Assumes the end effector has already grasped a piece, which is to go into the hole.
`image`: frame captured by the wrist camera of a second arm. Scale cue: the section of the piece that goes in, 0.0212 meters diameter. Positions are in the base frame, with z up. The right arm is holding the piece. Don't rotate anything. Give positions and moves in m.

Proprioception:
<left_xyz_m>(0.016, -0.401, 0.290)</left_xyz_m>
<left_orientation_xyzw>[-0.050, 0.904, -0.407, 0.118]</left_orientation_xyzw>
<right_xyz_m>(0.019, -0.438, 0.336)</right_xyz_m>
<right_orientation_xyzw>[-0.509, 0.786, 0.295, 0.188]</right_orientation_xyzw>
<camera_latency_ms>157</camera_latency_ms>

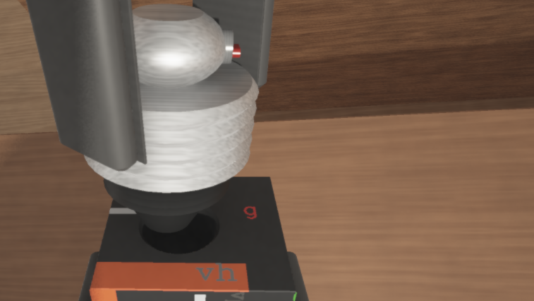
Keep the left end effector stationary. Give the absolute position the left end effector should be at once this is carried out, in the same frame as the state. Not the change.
(0.016, -0.401, 0.290)
